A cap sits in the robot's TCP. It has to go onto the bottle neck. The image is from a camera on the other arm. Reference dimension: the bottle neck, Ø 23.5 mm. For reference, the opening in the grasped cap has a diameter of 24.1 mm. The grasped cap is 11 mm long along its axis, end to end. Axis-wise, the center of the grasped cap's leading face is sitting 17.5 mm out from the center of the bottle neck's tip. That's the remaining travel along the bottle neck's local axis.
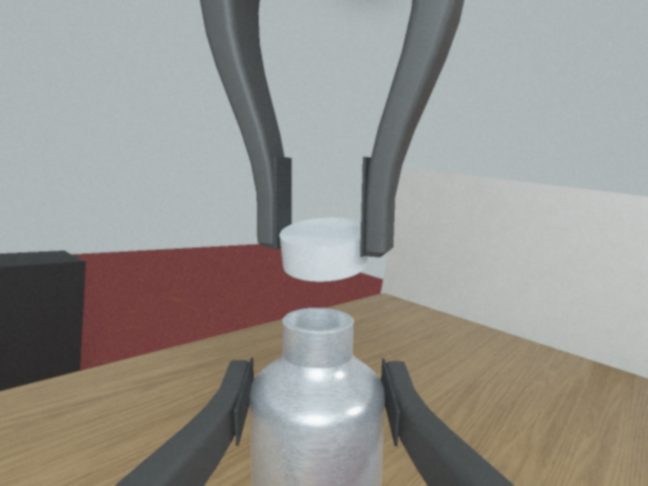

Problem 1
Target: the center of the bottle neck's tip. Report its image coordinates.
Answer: x=318, y=318
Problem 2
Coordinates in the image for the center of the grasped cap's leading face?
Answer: x=325, y=263
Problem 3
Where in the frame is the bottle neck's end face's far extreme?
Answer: x=318, y=308
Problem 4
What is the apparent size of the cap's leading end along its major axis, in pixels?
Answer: 85 px
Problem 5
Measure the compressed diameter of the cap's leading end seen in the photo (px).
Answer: 34 px
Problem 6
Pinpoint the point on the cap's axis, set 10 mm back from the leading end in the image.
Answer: x=323, y=235
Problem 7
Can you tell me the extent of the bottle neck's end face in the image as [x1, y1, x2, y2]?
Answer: [283, 308, 352, 331]
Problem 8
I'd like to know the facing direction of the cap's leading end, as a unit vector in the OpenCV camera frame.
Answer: [0.07, 0.93, 0.35]
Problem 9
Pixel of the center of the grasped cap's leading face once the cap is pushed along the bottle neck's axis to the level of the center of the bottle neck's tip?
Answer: x=325, y=312
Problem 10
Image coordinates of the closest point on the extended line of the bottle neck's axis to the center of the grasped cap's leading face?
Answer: x=318, y=267
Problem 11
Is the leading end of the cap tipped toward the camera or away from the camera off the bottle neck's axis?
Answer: Away
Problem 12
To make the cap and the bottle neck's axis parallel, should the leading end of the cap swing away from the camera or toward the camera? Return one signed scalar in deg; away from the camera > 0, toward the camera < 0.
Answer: -11
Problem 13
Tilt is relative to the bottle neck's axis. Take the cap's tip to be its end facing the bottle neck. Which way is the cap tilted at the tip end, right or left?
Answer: Right
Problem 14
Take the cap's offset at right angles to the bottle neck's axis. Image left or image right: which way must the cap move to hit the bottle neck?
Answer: Image left
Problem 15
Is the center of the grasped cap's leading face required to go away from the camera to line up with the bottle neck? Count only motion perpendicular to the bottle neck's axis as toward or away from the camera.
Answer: No
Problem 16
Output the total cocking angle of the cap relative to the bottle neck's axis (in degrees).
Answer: 12°
